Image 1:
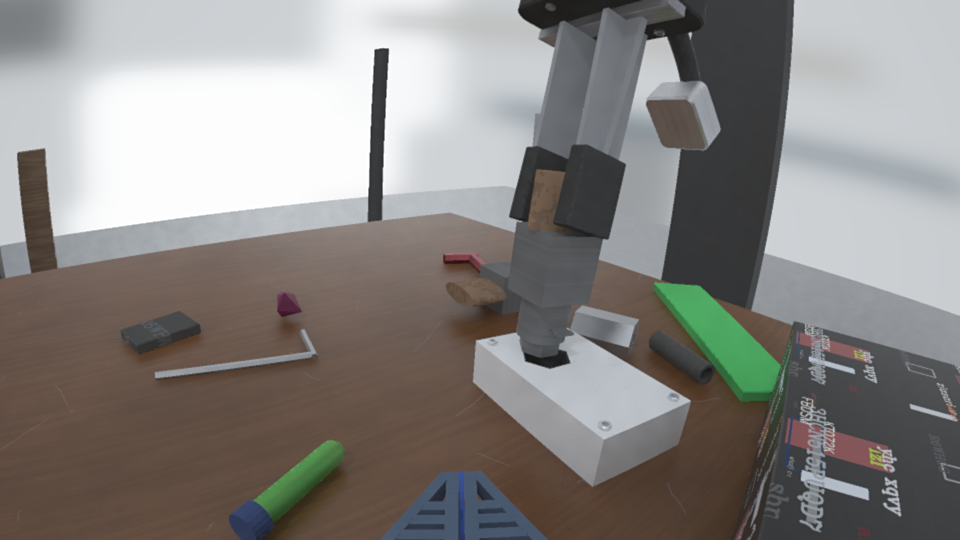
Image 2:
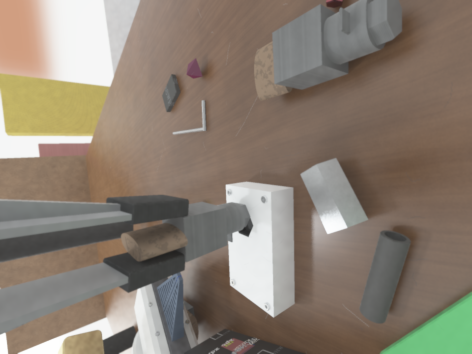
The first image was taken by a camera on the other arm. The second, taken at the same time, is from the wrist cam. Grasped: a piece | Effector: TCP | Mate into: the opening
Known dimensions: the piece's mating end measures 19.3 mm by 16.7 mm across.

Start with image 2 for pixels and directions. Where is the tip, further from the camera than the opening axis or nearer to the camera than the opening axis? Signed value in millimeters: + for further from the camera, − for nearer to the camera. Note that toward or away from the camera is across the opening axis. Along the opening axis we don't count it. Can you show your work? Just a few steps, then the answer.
Image 2: tip at (241, 214), opening at (243, 222)
Image 1: tip at (537, 349), opening at (546, 356)
Let g be the gap along the axis, d the offset away from image 2's camera, and s the offset downward in image 2
s ≈ -5.9 mm
In image 2 it looks -0.6 mm out along the axis: 0.81 g + 0.59 d + 0.01 s = -0.6
In image 1 it looks 2.8 mm out along the axis: 0.89 g - 0.4 d - 0.21 s = 2.8
Solving: g = 0.8 mm, d = -2.1 mm
=> -2.1

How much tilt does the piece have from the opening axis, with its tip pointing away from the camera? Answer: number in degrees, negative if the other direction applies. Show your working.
Tip at (241, 214)
50 mm back along its center line: (182, 231)
If it were straight, that would be at (179, 229)
The difference has a component of 2.3 px nearer to the camera
At about 0.62 px/mm, that's 2.3 / 0.62 = 3.7 mm
Its tail end leans asin(3.7 / 50) = 4° that way, so its tip points further from the camera
=> 4

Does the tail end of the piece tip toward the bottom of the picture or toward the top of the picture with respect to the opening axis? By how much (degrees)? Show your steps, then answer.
Tip at (241, 214)
50 mm back along its center line: (182, 231)
If it were straight, that would be at (179, 229)
The difference has a component of 2.4 px toward the bottom of the picture
At about 1.64 px/mm, that's 2.4 / 1.64 = 1.5 mm
Its tail end leans asin(1.5 / 50) = 2° that way, so its tip points toward the top of the picture
=> Down, 2°

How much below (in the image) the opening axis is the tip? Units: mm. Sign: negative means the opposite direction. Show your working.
Tip at (241, 214), opening at (243, 222)
Gap along the axis ≈ 0.8 mm
Pushed straight in, it lands at (242, 214)
Its miss has a component of 7.9 px toward the top of the picture
Scale that way ≈ 1.34 px/mm
Offset = 7.9 / 1.34 = 5.9 mm
=> -5.9
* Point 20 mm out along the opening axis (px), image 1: (551, 315)
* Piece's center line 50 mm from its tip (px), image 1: (557, 242)
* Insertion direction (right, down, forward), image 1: [-0.07, 0.95, 0.31]
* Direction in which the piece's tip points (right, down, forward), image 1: [-0.14, 0.95, 0.27]
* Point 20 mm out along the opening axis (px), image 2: (221, 228)
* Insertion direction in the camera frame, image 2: [0.80, -0.10, 0.60]
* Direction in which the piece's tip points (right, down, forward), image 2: [0.75, -0.11, 0.66]
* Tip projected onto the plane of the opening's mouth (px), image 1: (537, 350)

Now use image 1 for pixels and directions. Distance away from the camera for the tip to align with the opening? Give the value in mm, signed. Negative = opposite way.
-4.6

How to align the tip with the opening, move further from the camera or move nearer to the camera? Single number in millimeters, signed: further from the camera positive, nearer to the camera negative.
-4.6
